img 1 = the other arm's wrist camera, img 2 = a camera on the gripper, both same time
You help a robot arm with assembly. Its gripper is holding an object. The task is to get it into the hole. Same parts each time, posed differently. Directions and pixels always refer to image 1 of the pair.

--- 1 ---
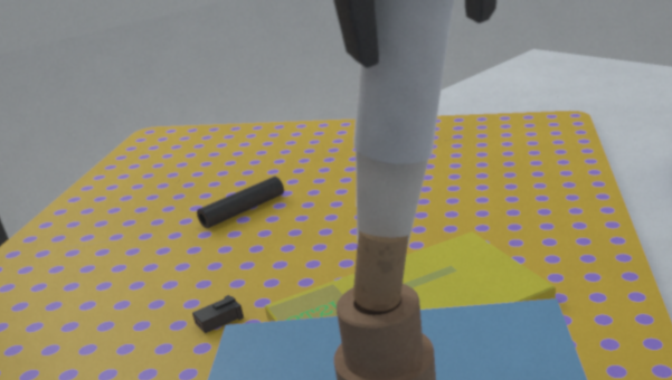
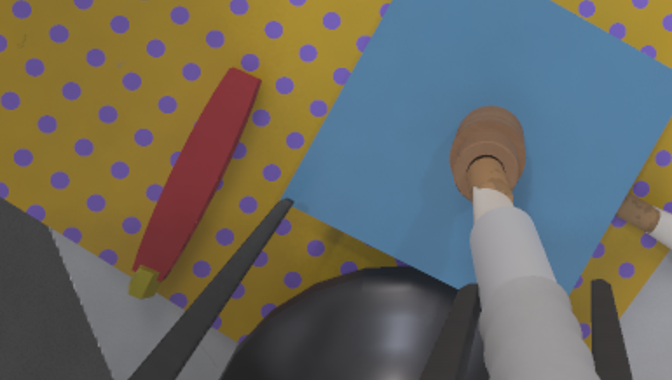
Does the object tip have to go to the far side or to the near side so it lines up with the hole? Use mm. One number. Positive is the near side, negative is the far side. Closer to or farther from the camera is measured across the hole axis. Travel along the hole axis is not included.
0

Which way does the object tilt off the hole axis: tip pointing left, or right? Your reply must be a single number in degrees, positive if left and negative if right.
11

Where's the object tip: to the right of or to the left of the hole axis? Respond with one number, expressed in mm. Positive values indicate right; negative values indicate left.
0

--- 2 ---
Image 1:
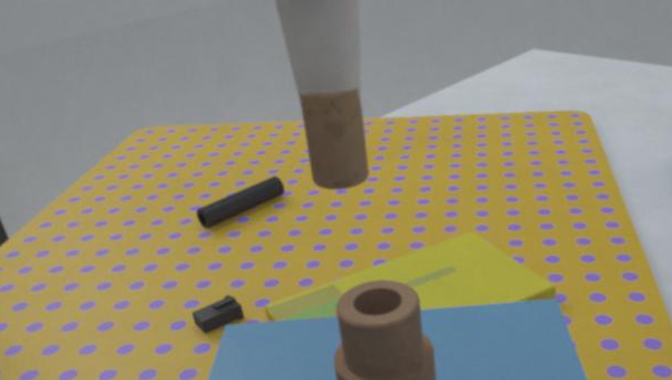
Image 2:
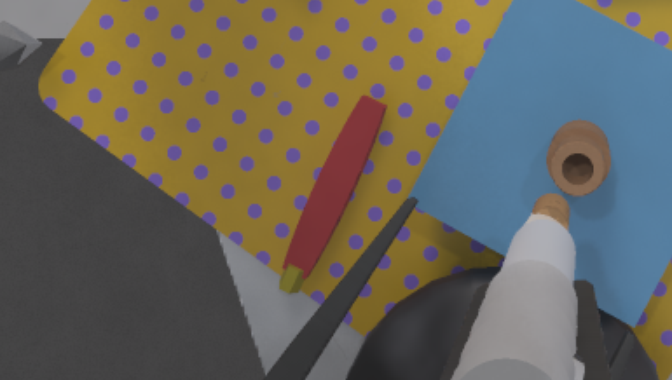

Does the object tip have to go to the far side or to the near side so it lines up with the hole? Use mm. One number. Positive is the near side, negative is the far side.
-6

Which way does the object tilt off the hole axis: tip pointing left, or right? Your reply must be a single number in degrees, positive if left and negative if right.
0

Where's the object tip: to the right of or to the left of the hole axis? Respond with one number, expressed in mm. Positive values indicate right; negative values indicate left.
-3

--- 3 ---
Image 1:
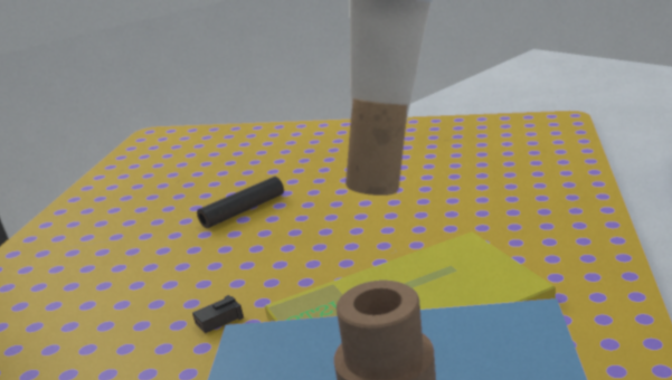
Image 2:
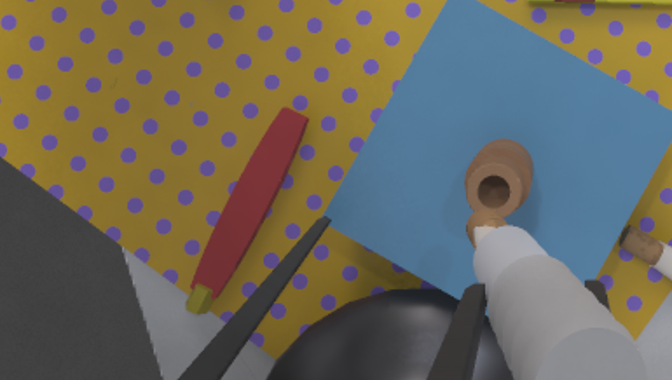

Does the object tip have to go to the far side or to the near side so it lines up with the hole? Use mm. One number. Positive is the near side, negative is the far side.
-2

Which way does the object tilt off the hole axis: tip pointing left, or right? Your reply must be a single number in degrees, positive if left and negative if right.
12

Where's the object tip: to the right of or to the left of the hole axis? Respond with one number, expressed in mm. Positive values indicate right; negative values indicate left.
1
